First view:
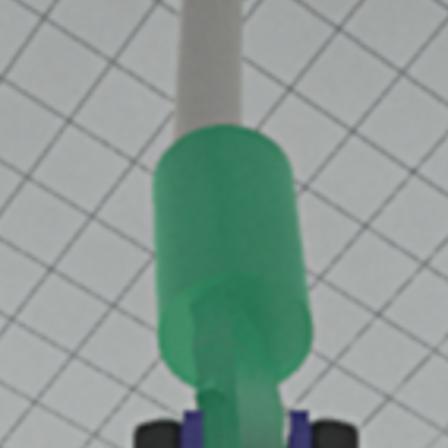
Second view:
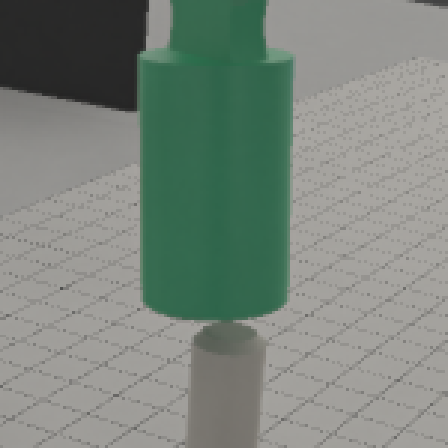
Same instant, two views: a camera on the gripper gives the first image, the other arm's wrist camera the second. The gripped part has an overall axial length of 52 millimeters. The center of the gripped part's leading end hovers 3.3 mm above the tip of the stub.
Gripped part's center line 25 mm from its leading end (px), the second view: [216, 41]

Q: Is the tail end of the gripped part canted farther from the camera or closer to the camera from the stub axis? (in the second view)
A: Farther

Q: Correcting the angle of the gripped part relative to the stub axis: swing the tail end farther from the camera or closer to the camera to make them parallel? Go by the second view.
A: Closer
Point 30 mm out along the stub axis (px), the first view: [200, 339]

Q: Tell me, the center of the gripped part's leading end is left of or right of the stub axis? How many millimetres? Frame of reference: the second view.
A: Left, 2 mm

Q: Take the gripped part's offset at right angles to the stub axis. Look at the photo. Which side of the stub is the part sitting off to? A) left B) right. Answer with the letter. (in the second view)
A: A
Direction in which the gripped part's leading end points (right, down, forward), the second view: [-0.02, 0.89, 0.45]
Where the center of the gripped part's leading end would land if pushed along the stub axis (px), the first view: [223, 166]
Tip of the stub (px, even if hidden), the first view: [206, 167]

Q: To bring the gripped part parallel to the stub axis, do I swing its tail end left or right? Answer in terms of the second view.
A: Right
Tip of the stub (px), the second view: [230, 331]
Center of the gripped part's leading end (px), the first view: [223, 183]
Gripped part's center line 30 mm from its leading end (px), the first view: [239, 382]
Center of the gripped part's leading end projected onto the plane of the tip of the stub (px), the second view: [212, 331]
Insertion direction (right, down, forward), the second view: [-0.09, 0.86, 0.51]
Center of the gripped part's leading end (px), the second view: [215, 299]
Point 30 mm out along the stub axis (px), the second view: [255, 28]

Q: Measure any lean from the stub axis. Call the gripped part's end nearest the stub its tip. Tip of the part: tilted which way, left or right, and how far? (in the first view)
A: 3° to the left
